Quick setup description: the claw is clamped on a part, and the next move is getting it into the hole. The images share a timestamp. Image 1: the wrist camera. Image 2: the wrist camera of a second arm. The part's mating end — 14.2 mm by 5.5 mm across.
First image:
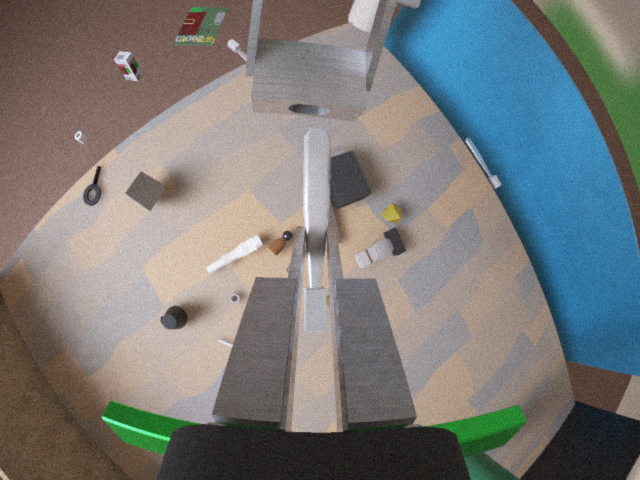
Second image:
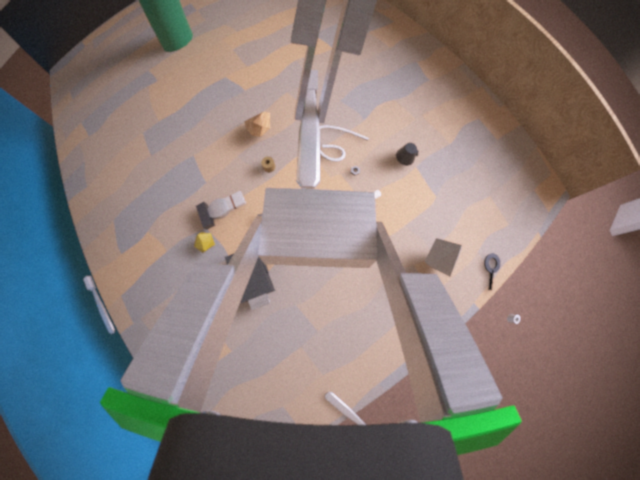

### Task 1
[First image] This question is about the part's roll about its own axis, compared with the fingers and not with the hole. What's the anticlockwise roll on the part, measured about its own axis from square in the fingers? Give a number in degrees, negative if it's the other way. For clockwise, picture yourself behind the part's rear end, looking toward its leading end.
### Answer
-10
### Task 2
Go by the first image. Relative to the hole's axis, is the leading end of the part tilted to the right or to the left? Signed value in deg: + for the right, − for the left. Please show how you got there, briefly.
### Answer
Leading end at [317, 129]
50 mm back along its center line: [316, 221]
If it were straight, that would be at [313, 221]
The difference has a component of 2.6 px to the right
At about 1.93 px/mm, that's 2.6 / 1.93 = 1.3 mm
Its rear end leans asin(1.3 / 50) = 1° that way, so its leading end points to the left
So: -1
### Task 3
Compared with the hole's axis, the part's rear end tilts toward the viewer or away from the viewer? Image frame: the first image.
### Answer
Away
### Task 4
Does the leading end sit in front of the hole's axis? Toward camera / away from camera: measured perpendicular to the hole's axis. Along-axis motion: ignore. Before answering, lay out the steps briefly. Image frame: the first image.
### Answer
The first image: leading end at [317, 129], hole at [308, 109]
The second image: leading end at [308, 187], hole at [318, 197]
Let g be the gap along the axis, d the offset away from the first image's camera, and s the offset to the right in the first image
s ≈ 5.2 mm
In the first image it looks 10.3 mm out along the axis: 0.92 g + 0.4 d - 0.01 s = 10.3
In the second image it looks 5.7 mm out along the axis: 0.9 g - 0.44 d + 0.07 s = 5.7
Solving: g = 8.7 mm, d = 5.8 mm
So: No
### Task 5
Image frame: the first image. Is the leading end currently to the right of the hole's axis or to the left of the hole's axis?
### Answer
Right
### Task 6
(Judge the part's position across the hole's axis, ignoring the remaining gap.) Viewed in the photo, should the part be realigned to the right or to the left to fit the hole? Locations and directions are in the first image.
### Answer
Left
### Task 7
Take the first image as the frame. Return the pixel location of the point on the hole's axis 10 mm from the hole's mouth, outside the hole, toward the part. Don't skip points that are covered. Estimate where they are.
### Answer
[307, 127]
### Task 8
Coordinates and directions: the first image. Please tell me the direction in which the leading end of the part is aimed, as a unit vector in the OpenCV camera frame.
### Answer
[0.01, -1.00, -0.08]
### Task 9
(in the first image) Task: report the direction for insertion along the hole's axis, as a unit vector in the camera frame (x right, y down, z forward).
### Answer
[0.04, -1.00, -0.05]
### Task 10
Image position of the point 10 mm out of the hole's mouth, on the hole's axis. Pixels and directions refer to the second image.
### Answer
[318, 181]
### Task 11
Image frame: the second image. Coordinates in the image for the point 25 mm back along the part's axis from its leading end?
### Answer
[308, 153]
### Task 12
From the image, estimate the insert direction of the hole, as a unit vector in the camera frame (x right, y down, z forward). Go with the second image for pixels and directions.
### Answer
[-0.03, 0.95, -0.30]
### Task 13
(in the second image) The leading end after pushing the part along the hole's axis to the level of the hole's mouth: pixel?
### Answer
[307, 200]
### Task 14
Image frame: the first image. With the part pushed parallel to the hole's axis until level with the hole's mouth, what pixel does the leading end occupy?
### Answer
[318, 114]
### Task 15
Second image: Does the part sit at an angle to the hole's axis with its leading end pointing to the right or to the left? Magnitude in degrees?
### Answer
Right, 2 degrees
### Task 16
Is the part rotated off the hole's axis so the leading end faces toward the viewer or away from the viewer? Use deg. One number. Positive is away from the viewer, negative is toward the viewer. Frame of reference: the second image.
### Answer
-1
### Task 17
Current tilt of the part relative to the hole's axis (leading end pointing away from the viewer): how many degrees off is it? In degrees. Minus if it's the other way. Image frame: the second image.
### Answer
-1
